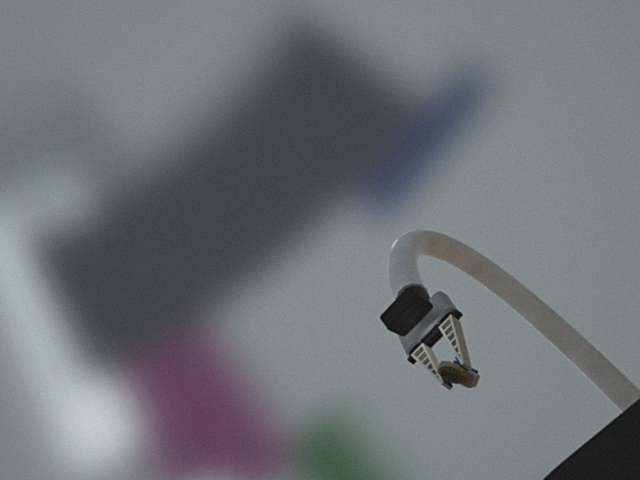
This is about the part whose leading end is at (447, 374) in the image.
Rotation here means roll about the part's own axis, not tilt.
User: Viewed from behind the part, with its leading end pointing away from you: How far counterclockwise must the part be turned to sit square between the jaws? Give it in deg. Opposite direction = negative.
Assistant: 24
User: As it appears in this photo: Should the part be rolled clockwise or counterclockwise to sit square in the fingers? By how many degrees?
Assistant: 24° clockwise
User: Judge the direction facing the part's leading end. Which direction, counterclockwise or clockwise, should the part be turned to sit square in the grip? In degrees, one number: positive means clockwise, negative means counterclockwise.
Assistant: 24
